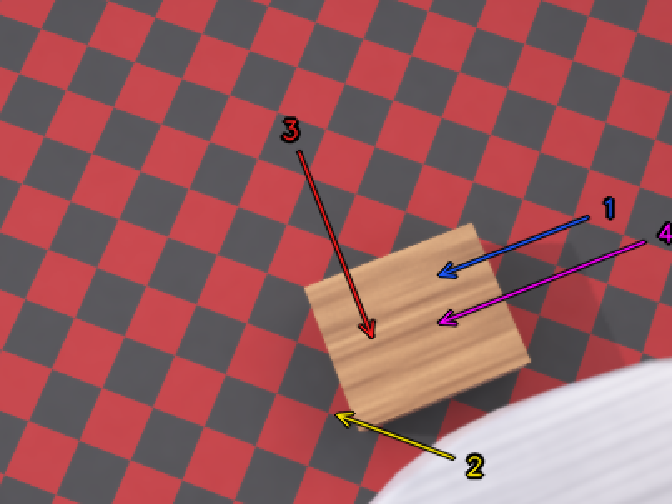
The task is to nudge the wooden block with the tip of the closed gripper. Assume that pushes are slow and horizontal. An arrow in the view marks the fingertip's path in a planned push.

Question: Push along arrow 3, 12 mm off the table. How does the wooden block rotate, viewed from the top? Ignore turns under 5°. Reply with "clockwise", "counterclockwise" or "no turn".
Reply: counterclockwise
